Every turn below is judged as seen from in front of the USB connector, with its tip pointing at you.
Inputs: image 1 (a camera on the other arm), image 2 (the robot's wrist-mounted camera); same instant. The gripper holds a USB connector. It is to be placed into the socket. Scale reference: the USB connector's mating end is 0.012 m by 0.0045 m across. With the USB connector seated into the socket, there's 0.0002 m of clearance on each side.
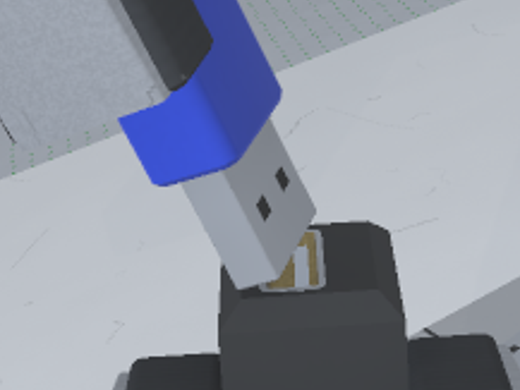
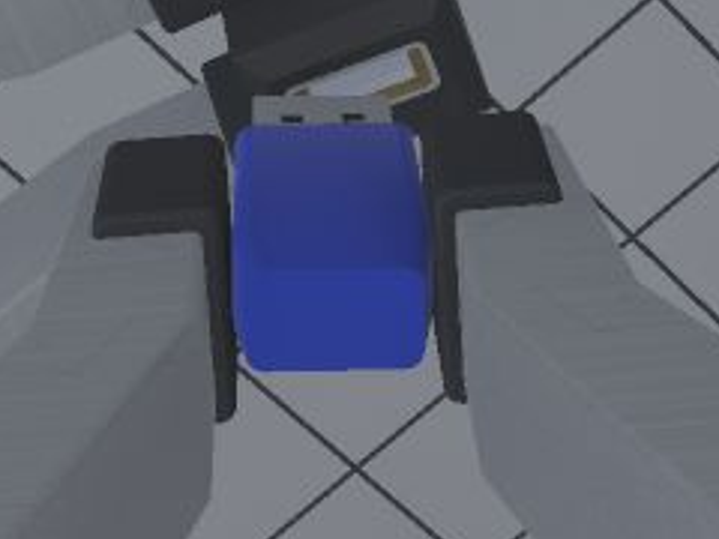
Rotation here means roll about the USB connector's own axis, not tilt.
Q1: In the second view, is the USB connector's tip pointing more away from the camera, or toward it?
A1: Away

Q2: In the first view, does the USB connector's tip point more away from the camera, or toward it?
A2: Away

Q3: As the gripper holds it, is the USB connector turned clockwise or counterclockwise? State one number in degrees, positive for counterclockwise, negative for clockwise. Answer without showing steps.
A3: +3.9

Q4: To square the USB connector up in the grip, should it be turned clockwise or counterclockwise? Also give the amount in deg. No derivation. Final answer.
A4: 3.9 degrees clockwise
